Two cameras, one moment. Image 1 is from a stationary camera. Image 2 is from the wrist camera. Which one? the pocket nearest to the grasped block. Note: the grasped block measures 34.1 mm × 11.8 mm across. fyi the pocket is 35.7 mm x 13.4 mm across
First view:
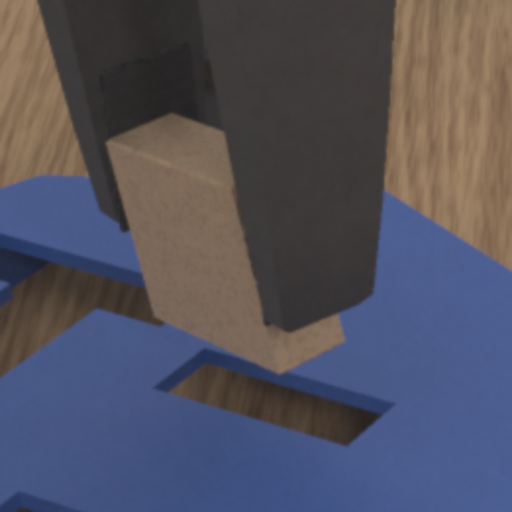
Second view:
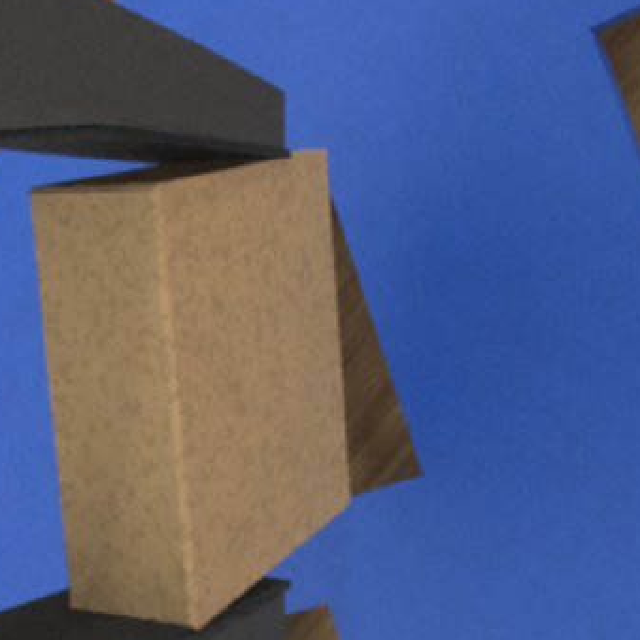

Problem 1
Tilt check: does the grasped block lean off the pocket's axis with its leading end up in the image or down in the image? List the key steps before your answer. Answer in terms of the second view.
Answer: Leading end at (284, 327)
30 mm back along its center line: (110, 409)
If it were straight, that would be at (89, 347)
The difference has a component of 63.9 px down in the image
At about 13.15 px/mm, that's 63.9 / 13.15 = 4.9 mm
Its back end leans asin(4.9 / 30) = 9° that way, so its leading end points up in the image
Answer: Up

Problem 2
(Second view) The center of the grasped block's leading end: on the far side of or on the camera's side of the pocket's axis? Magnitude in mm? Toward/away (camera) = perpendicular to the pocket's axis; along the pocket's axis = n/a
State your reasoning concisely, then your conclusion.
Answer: The second view: leading end at (284, 327), pocket at (316, 330)
The first view: leading end at (248, 331), pocket at (273, 396)
Let g be the gap along the axis, d the offset away from the second view's camera, and s the offset downward in the second view
s ≈ -0.7 mm
In the second view it looks 3.0 mm out along the axis: 0.48 g + 0.88 d = 3.0
In the first view it looks 10.0 mm out along the axis: 0.85 g + 0.33 d + 0.41 s = 10.0
Solving: g = 13.7 mm, d = -4.0 mm
Answer: 4.0 mm to the camera's side

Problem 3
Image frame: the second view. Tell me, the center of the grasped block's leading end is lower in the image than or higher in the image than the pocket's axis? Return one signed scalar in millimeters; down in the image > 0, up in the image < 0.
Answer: -0.7

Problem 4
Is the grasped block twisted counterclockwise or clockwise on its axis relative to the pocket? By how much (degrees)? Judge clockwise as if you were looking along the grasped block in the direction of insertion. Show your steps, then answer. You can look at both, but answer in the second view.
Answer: Across its leading end, its midline runs from (272, 156) to (297, 491)
Matched to the pocket, that would run from (220, 169) to (349, 486)
So it's rolled about 20° clockwise
Answer: 20° clockwise

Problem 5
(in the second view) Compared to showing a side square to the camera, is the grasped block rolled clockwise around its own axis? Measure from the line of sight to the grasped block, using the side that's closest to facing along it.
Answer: Yes

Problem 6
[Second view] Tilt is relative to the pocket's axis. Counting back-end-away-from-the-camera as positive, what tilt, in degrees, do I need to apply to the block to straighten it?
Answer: 2 degrees

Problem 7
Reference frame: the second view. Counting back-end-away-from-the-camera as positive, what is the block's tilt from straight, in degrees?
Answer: -2 degrees
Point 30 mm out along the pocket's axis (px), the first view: (255, 225)
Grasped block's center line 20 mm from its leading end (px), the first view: (217, 211)
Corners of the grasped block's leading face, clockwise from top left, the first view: (159, 319), (218, 291), (341, 344), (280, 374)
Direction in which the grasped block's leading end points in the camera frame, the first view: [0.13, 0.87, 0.48]
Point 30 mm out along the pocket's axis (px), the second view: (153, 349)
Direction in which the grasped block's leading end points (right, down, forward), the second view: [0.45, -0.15, 0.88]
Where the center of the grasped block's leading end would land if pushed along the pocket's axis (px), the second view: (349, 320)
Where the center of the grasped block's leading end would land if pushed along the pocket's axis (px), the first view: (257, 408)

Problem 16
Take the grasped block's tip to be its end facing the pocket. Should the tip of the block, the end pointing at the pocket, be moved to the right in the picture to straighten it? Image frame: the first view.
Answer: No

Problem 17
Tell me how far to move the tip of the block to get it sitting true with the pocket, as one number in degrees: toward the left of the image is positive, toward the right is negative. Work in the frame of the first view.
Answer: 7°

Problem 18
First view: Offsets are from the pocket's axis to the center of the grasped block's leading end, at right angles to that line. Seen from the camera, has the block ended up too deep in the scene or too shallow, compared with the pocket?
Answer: Too shallow
